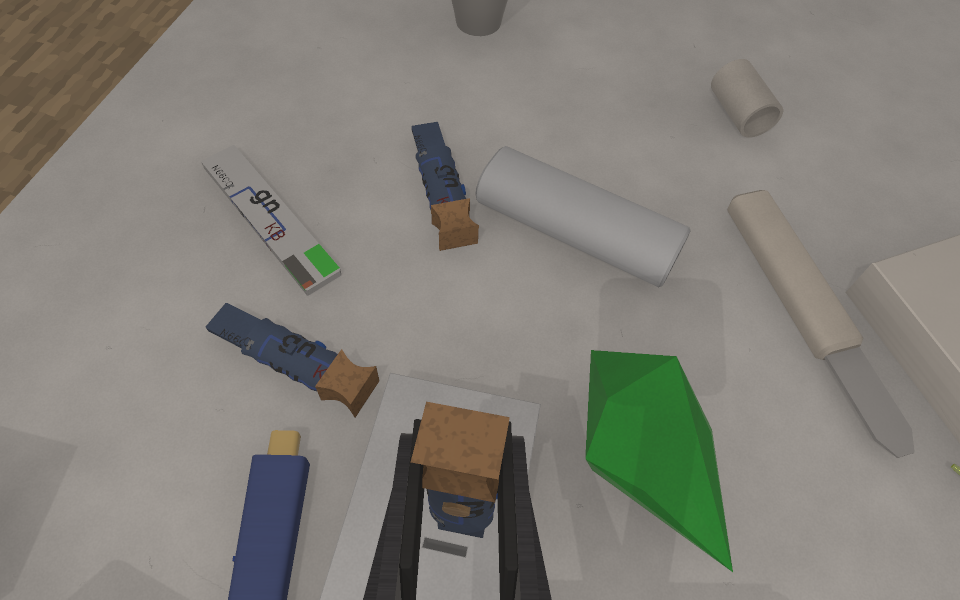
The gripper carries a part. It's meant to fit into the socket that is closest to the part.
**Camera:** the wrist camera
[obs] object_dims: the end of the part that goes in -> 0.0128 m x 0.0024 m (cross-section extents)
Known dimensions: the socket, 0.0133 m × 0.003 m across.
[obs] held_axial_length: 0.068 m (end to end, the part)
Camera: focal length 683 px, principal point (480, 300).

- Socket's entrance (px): (445, 547)
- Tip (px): (461, 529)
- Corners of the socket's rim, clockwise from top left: (424, 537), (467, 546), (465, 556), (422, 547)
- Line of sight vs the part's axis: 14.3°
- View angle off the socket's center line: 11.7°
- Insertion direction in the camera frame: [-0.03, 0.52, 0.85]
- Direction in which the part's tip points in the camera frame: [-0.02, 0.54, 0.84]
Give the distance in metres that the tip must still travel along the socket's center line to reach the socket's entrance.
Hard to tell from nearly end-on: probably 0.013 to 0.036 m. A side view would settle it.
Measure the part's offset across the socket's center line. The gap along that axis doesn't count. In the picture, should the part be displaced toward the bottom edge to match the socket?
Yes
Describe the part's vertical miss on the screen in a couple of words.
Too far up
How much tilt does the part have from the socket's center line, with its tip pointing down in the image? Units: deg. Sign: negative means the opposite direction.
1.3
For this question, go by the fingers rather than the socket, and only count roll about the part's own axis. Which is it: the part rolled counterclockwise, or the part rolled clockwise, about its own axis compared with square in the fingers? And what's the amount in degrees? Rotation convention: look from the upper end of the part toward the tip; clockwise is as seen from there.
Clockwise, 10.3°
